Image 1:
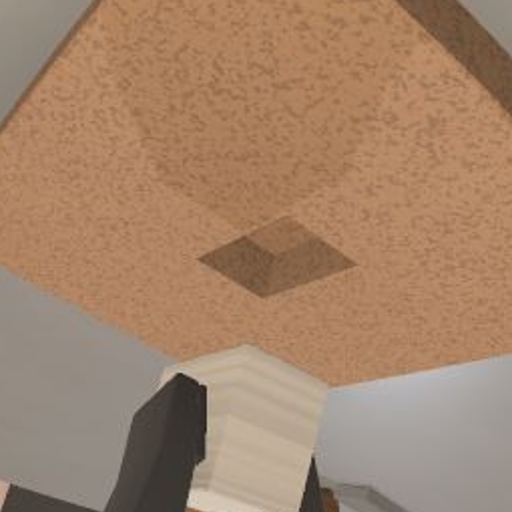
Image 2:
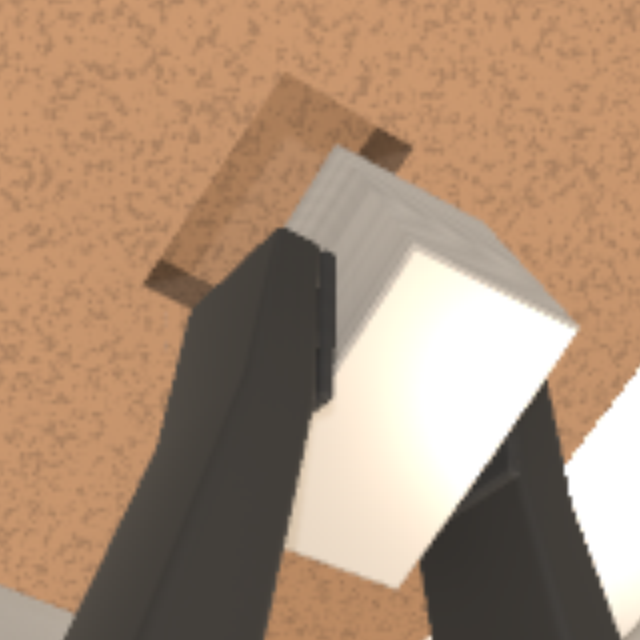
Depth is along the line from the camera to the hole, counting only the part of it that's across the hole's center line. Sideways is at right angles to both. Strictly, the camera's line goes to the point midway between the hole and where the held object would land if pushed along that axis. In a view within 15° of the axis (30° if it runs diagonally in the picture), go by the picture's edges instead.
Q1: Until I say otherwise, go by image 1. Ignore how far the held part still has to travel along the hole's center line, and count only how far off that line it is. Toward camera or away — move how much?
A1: 1.0 mm toward the camera.
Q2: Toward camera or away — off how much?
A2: 1.0 mm away from the camera.
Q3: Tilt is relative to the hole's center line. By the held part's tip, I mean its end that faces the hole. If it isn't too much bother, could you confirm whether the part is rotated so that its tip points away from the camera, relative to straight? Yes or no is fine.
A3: No
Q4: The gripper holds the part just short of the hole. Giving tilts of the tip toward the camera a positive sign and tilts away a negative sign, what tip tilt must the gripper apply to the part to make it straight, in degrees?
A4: -2°
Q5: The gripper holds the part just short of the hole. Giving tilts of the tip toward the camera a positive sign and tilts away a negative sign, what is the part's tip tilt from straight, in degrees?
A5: +2°
